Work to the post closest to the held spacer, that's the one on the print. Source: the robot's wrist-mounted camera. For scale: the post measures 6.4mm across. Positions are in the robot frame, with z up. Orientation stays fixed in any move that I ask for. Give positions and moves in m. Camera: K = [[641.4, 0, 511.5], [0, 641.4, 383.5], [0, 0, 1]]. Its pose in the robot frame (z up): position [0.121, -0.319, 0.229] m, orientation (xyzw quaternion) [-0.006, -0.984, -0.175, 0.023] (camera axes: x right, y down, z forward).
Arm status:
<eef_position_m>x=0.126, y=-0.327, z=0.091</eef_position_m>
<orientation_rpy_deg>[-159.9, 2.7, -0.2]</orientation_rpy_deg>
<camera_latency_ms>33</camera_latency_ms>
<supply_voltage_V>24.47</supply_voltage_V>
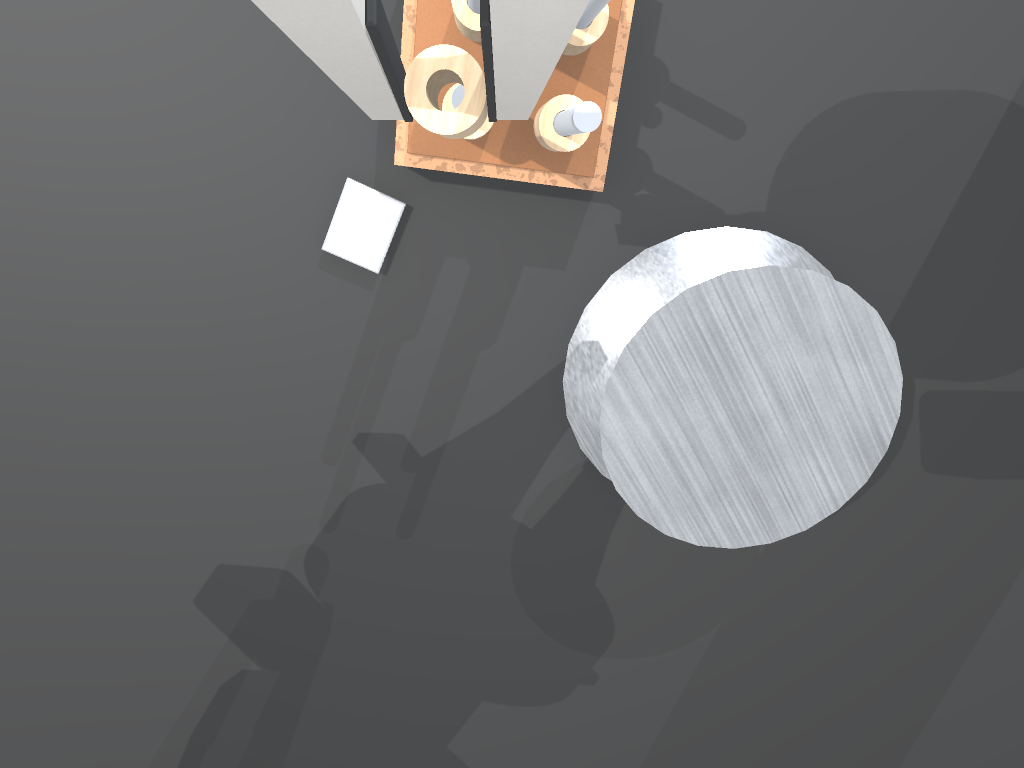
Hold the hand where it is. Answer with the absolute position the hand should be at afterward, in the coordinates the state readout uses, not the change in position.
x=0.126, y=-0.327, z=0.091
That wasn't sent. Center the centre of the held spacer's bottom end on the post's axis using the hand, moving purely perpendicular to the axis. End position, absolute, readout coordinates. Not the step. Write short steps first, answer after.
Now at x=0.126, y=-0.327, z=0.091
Move by x=-0.002, y=-0.001, z=0.000
x: 0.126 - 0.002 = 0.124
y: -0.327 - 0.001 = -0.328
z: 0.091 + 0.000 = 0.091
=> x=0.124, y=-0.328, z=0.091
